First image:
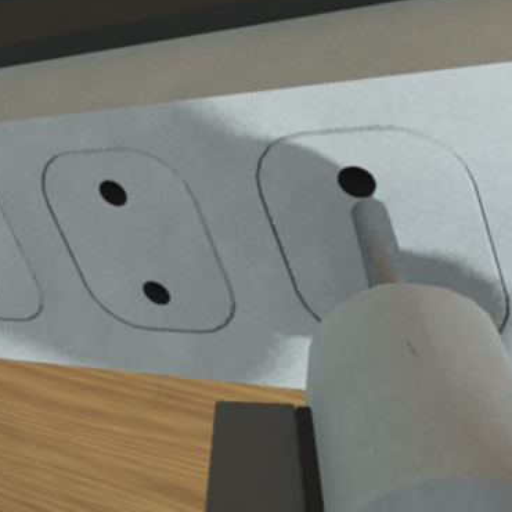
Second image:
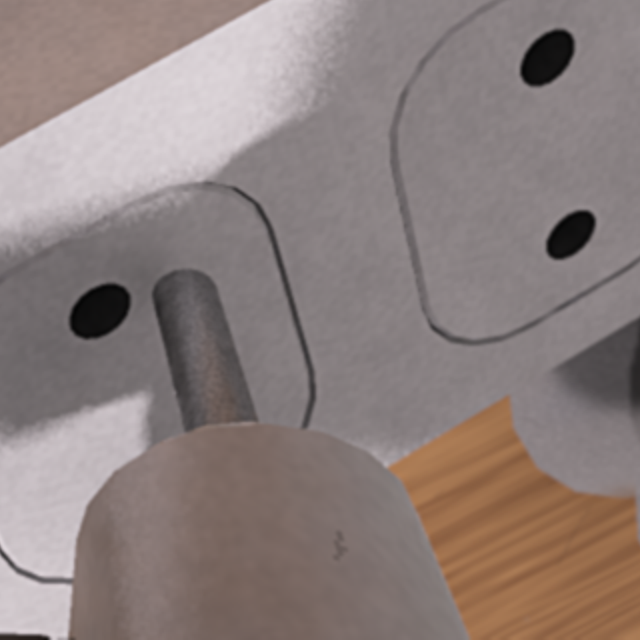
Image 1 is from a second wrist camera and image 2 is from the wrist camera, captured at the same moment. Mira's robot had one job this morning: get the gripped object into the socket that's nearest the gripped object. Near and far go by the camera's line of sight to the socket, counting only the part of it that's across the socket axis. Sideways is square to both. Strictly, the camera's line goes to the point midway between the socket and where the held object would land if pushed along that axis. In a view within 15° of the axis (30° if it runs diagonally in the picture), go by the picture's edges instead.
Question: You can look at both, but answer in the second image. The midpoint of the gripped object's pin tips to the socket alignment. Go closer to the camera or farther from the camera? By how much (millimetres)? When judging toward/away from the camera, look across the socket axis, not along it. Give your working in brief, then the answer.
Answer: The second image: tip at (170, 393), socket at (133, 396)
The first image: tip at (361, 267), socket at (377, 243)
Let g be the gap along the axis, d the offset away from the second image's camera, and s the offset to the right in the second image
s ≈ 2.3 mm
In the second image it looks 1.3 mm out along the axis: 0.8 g + 0.59 d - 0.01 s = 1.3
In the first image it looks 3.5 mm out along the axis: 0.68 g - 0.6 d + 0.42 s = 3.5
Solving: g = 2.6 mm, d = -1.3 mm
=> Farther, 1.3 mm
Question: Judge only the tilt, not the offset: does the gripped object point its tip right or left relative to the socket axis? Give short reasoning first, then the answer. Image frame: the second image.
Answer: Tip at (170, 393)
10 mm back along its center line: (199, 513)
If it were straight, that would be at (253, 506)
The difference has a component of 47.8 px left
At about 15.56 px/mm, that's 47.8 / 15.56 = 3.1 mm
Its tail end leans asin(3.1 / 10) = 18° that way, so its tip points right
=> Right
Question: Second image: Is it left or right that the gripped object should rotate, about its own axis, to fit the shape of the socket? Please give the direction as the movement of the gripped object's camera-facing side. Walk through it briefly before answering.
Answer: Across its tip, its midline runs from (141, 393) to (200, 394)
Matched to the socket, that would run from (142, 400) to (199, 386)
So it's rolled about 21° right
=> Left
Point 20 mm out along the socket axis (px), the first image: (345, 372)
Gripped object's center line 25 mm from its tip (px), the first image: (409, 466)
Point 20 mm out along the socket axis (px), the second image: (302, 639)
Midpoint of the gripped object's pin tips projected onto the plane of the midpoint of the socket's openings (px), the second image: (152, 368)
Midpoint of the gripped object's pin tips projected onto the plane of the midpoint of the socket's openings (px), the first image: (365, 253)
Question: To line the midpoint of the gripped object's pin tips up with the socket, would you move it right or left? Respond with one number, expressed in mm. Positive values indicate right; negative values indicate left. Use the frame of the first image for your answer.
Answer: 1.1
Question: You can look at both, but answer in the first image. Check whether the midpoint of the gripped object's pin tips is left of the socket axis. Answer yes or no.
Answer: Yes
